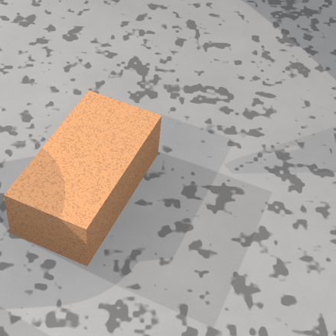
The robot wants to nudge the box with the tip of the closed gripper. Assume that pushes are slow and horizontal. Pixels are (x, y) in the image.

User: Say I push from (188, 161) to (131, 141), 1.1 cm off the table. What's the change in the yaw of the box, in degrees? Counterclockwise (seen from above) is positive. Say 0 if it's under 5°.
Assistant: 21
